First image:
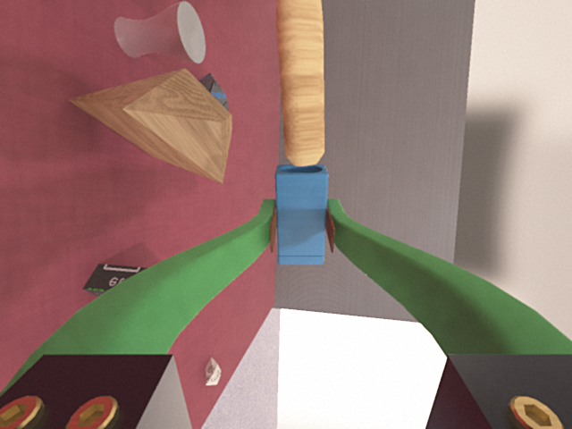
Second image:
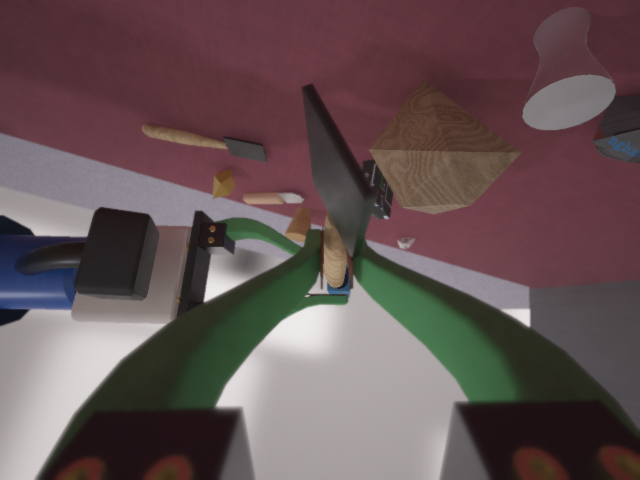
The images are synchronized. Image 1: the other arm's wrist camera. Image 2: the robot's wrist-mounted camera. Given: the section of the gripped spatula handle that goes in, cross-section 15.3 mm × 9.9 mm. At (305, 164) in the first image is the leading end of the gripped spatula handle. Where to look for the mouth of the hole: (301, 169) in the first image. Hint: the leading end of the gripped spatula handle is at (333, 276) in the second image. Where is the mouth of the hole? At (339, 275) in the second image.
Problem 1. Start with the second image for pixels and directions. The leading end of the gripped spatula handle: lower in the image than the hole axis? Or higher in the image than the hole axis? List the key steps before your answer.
Leading end at (333, 276), hole at (339, 275)
Gap along the axis ≈ 2.8 mm
Pushed straight in, it lands at (333, 277)
Its miss has a component of 2.2 px down in the image
Scale that way ≈ 1.6 px/mm
Offset = 2.2 / 1.6 = 1.4 mm
Answer: lower

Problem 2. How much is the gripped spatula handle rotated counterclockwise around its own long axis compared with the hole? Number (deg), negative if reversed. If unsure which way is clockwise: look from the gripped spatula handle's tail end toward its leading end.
26

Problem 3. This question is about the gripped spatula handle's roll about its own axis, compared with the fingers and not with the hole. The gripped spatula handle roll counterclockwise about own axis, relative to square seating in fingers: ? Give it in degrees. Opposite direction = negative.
24

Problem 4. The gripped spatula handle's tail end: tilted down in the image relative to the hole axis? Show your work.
Leading end at (333, 276)
50 mm back along its center line: (334, 252)
If it were straight, that would be at (328, 257)
The difference has a component of 5.5 px up in the image
At about 2.18 px/mm, that's 5.5 / 2.18 = 2.5 mm
Its tail end leans asin(2.5 / 50) = 3° that way, so its leading end points down in the image
Answer: no

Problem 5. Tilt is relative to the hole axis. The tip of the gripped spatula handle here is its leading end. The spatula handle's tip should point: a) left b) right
b
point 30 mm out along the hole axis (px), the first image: (301, 84)
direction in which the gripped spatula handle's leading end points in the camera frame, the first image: [0.05, 0.92, 0.39]
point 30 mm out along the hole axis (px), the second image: (337, 265)
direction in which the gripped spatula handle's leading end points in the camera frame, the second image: [0.00, 0.33, 0.94]
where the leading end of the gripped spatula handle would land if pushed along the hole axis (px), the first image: (305, 171)

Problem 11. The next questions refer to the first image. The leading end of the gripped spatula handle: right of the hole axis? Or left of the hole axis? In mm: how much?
right, 1.5 mm
